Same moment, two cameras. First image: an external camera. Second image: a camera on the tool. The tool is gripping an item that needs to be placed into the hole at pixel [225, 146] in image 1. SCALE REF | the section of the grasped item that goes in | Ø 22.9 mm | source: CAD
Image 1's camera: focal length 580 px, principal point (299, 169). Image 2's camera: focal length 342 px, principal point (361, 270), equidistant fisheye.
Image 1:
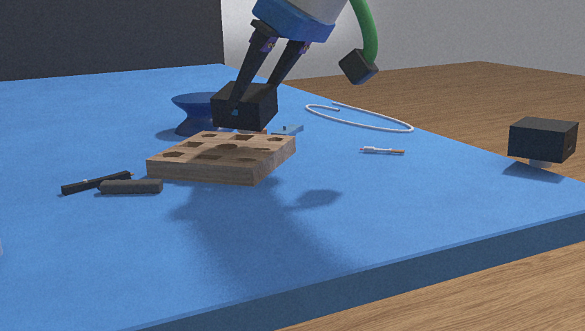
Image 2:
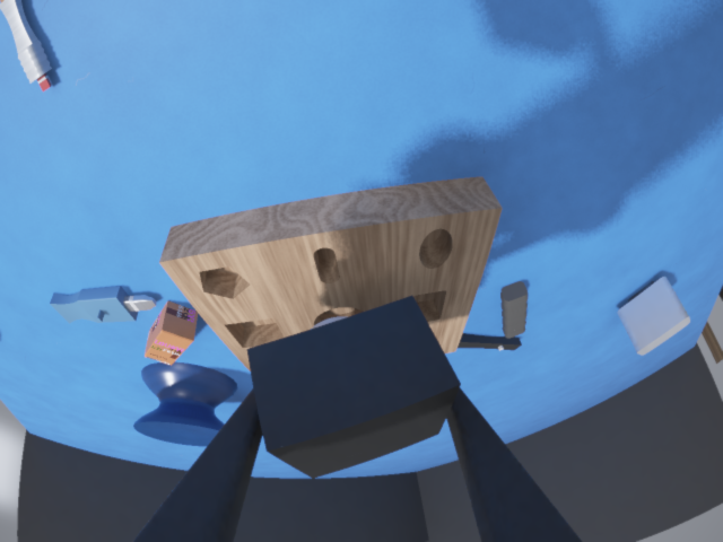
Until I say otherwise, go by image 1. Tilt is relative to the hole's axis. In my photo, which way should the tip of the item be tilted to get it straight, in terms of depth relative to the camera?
Toward the camera
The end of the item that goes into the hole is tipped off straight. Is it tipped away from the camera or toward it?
away
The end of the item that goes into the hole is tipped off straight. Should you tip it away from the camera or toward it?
toward
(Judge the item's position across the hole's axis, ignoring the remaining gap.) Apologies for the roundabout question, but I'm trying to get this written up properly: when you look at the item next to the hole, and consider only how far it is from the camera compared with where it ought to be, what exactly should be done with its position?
Move it farther from the camera
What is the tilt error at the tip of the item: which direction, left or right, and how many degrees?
Right, 2°
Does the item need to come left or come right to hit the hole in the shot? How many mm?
Left, 24.3 mm
